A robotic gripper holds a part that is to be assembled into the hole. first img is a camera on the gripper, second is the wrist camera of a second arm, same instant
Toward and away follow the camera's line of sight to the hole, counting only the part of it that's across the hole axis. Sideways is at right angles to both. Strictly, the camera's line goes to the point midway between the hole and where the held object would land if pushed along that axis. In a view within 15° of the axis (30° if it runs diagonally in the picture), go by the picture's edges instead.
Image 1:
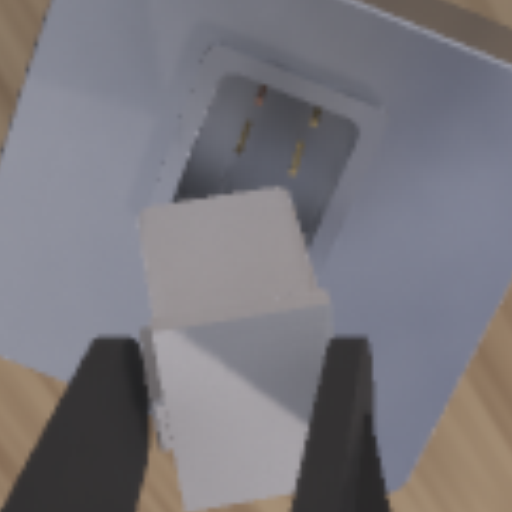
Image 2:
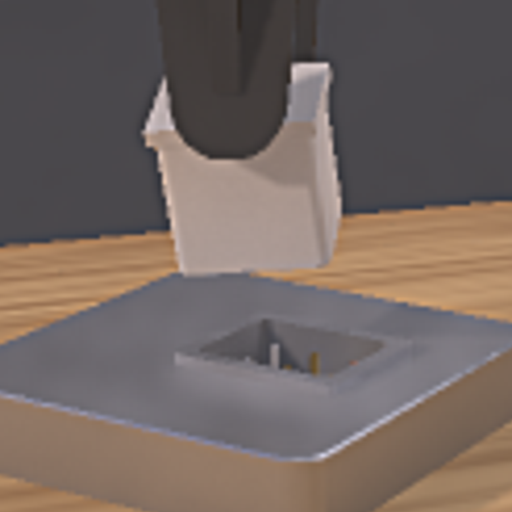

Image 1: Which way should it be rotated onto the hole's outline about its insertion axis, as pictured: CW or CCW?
CW
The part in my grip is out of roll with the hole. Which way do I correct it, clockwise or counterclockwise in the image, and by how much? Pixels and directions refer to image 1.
Clockwise, by 25°.
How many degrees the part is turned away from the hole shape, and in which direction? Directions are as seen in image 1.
25° counterclockwise
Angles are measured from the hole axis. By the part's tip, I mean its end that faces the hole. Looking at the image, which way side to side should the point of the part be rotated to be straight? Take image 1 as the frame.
Right
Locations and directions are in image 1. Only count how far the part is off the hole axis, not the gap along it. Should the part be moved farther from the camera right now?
No
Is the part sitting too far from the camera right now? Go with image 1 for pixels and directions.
Yes
